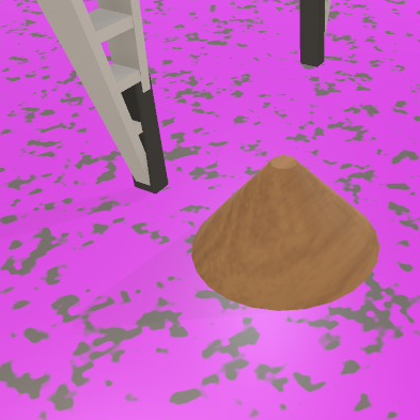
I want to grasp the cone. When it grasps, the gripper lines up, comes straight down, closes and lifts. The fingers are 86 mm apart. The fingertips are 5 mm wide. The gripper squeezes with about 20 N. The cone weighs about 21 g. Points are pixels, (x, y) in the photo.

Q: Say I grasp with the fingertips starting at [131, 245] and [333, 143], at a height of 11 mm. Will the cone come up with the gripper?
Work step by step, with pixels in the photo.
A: Way in: clear.
The fingers overlap it by 3 mm from their tips.
They meet a corner or a slope.
That's too steep for friction to hold.
Answer: No
